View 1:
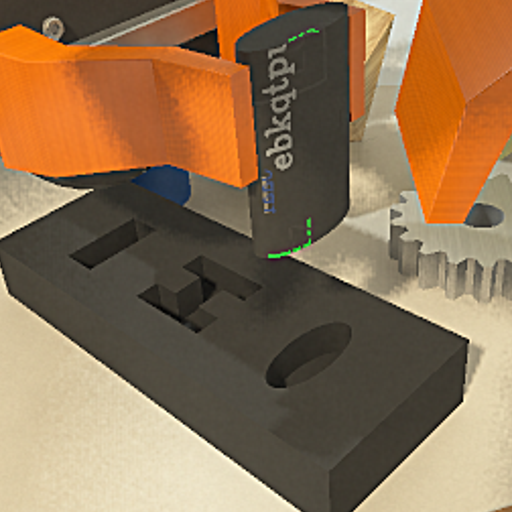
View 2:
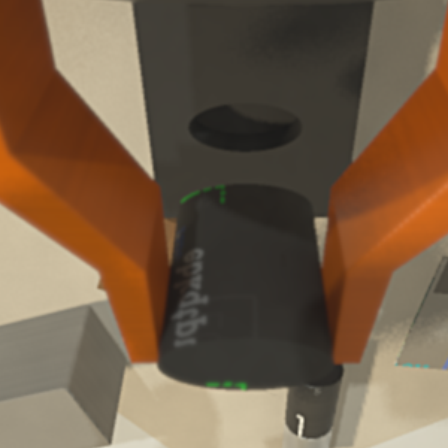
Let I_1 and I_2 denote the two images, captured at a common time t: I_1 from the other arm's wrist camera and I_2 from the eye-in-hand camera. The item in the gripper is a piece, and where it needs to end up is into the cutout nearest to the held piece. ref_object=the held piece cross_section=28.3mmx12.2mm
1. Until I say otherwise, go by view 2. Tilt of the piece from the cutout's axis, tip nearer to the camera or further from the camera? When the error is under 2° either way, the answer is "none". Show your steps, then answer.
If it were straight, the piece would be seen about 32° from end-on
It's seen about 32° from end-on
Its back end leans 32 - 32 = 0°
=> none
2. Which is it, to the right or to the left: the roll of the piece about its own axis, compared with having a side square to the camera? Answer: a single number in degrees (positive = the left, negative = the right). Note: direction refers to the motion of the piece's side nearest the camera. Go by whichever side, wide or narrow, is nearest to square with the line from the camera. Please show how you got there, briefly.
Across its tip, its midline runs from [179, 210] to [311, 210]
Square to the camera, that would run from [179, 210] to [311, 210]
So it's rolled about 0°
=> 0
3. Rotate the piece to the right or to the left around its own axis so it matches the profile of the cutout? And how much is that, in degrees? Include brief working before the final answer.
Across its tip, its midline runs from [179, 210] to [311, 210]
Matched to the cutout, that would run from [179, 210] to [311, 210]
So it's rolled about 0°
=> 0°
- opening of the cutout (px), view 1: [309, 353]
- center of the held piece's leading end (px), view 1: [303, 226]
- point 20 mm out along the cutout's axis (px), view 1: [306, 288]
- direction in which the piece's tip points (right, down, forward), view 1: [0.13, 0.82, 0.56]
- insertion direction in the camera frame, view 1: [0.13, 0.82, 0.56]
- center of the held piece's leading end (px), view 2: [245, 210]
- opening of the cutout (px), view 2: [245, 128]
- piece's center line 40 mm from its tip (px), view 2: [245, 346]
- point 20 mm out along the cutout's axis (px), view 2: [245, 168]
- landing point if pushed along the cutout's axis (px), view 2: [245, 128]
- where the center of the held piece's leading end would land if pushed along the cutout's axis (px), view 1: [309, 353]
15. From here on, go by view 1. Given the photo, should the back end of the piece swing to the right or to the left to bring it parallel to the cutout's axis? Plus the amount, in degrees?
0°
